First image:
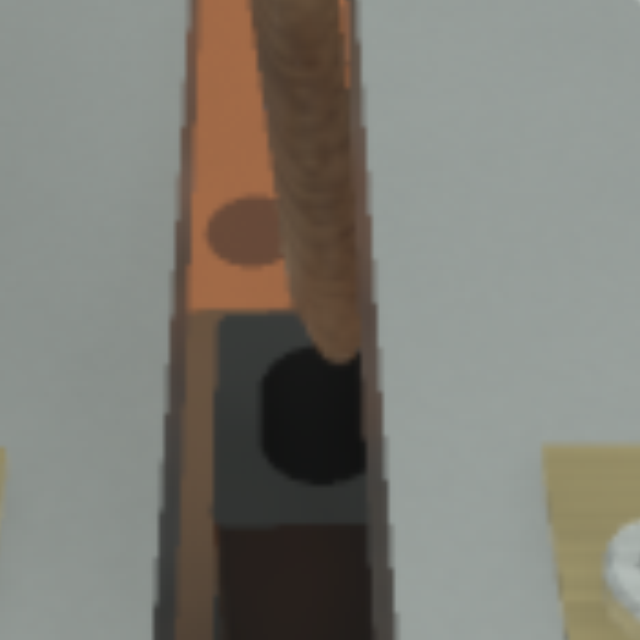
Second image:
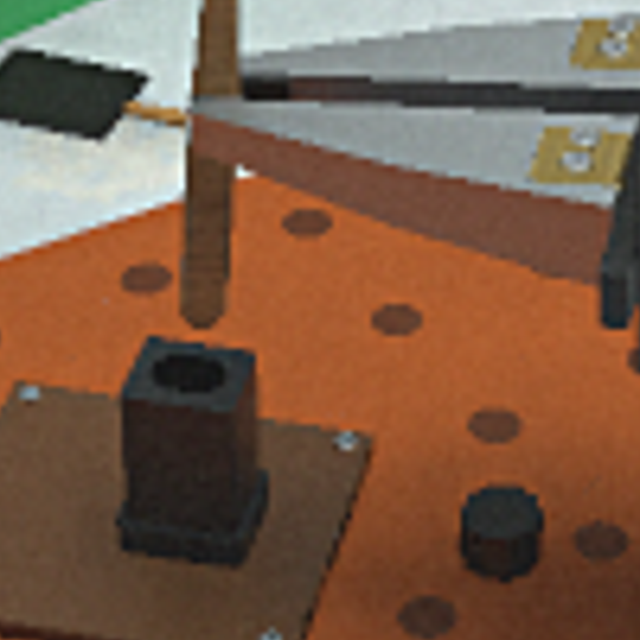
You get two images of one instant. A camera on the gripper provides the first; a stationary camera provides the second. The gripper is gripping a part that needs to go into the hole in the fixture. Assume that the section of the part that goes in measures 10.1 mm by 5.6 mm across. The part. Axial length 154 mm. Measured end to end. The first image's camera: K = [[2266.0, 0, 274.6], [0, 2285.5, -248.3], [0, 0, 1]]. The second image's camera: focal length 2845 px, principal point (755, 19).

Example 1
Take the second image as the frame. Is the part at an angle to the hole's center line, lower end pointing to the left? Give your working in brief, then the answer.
Lower end at (201, 323)
50 mm back along its center line: (212, 143)
If it were straight, that would be at (195, 132)
The difference has a component of 16.1 px to the right
At about 5.11 px/mm, that's 16.1 / 5.11 = 3.2 mm
Its back end leans asin(3.2 / 50) = 4° that way, so its lower end points to the left
So: yes

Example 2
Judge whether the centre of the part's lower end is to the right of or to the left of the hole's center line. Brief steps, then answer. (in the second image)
Lower end at (201, 323), hole at (188, 373)
Gap along the axis ≈ 13.6 mm
Pushed straight in, it lands at (203, 371)
Its miss has a component of 14.8 px to the right
Scale that way ≈ 4.81 px/mm
Offset = 14.8 / 4.81 = 3.1 mm
So: right

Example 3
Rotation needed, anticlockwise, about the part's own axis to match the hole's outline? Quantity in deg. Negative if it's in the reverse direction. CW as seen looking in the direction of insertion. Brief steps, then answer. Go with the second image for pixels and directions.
Across its lower end, its midline runs from (187, 323) to (216, 322)
Matched to the hole, that would run from (188, 320) to (215, 326)
So it's rolled about 21° anticlockwise
So: -21

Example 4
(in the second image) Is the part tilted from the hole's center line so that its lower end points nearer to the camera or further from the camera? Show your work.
If it were straight, the part would be seen about 50° from end-on
It's seen about 46° from end-on
Its back end leans 50 - 46 = 4° nearer to the camera, so its lower end points further from the camera
So: further

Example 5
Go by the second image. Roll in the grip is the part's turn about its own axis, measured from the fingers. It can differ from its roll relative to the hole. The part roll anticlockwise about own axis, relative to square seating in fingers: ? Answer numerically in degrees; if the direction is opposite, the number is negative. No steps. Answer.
22

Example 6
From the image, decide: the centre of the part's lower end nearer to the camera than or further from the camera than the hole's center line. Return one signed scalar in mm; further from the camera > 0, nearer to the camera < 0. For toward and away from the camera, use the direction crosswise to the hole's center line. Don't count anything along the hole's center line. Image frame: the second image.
0.3

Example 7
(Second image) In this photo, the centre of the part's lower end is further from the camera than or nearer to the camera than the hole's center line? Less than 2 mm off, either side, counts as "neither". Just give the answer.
neither
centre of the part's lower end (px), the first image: (333, 334)
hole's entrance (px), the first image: (322, 412)
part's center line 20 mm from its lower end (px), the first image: (315, 183)
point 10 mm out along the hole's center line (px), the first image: (319, 338)
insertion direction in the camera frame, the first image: [0.04, 0.83, 0.55]
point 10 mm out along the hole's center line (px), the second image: (187, 337)
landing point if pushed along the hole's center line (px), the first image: (336, 436)
